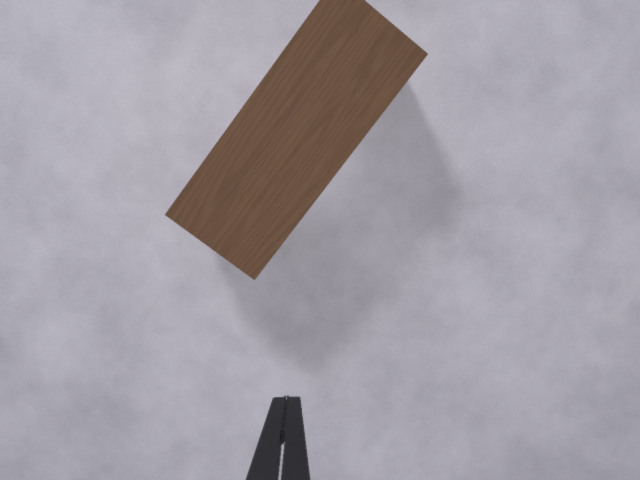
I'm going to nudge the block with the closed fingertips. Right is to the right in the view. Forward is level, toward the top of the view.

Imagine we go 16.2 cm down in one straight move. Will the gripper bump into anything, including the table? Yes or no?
Yes
